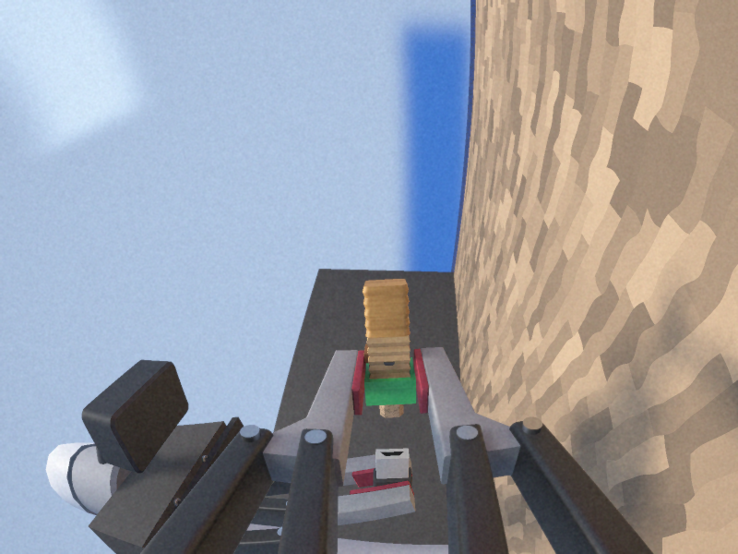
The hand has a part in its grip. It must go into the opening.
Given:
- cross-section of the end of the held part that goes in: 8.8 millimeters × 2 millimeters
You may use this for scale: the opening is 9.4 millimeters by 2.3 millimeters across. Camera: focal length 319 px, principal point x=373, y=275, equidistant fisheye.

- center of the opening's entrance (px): x=392, y=453
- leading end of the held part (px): x=392, y=416
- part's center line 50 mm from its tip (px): x=385, y=285
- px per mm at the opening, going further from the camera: 1.7
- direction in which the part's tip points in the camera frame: [0.06, 0.98, 0.19]
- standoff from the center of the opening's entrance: 15.8 mm
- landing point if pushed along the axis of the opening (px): x=392, y=446

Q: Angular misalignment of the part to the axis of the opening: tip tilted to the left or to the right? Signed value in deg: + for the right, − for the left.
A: 1

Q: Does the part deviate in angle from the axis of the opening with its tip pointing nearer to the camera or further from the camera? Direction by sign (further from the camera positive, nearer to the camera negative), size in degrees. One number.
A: -2

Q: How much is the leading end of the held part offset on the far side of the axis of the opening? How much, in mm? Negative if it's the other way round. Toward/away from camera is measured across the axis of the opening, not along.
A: 4.5

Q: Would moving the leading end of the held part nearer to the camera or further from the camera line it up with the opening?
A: nearer
